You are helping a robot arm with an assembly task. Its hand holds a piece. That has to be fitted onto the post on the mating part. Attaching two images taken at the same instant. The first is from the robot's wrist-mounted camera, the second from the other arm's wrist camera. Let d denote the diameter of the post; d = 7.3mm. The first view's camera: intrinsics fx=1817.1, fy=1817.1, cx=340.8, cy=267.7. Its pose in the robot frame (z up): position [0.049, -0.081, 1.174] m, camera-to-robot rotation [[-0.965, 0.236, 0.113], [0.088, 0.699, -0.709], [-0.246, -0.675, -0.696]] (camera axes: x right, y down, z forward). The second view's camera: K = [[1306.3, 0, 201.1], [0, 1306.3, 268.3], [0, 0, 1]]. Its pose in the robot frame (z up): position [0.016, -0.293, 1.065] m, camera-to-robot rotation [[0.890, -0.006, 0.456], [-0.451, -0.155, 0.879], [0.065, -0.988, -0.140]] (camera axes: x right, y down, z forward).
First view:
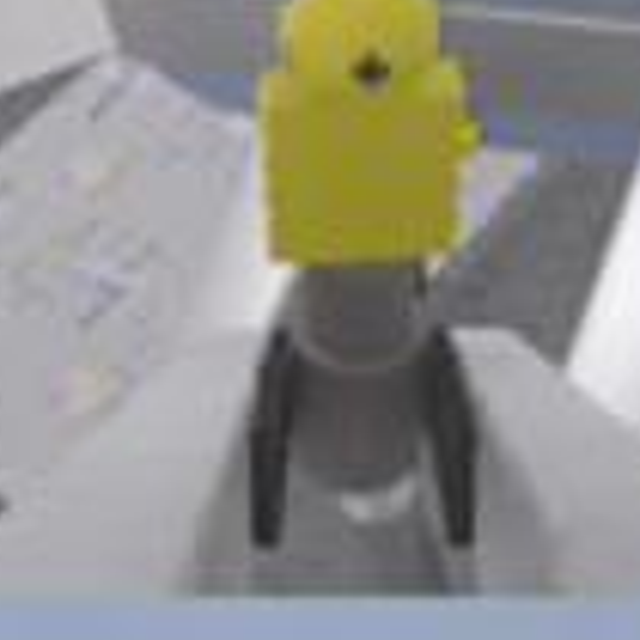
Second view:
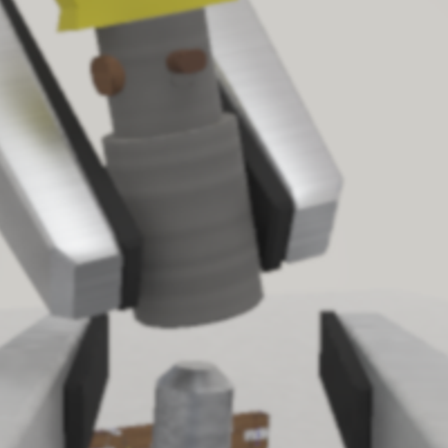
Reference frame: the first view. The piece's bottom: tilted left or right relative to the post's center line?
left
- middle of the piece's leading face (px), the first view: [358, 445]
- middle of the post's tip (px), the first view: [371, 479]
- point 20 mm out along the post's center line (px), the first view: [317, 342]
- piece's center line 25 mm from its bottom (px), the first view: [360, 253]
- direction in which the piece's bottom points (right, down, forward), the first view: [0.00, 0.70, 0.71]
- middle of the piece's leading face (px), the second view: [199, 308]
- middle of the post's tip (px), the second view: [196, 364]
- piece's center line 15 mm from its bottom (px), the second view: [171, 147]
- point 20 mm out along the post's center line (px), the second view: [210, 147]
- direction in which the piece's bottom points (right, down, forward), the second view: [0.16, 0.96, 0.24]
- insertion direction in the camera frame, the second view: [-0.06, 0.99, 0.14]
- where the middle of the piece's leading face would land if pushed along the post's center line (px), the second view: [195, 364]
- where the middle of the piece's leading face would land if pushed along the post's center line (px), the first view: [372, 479]
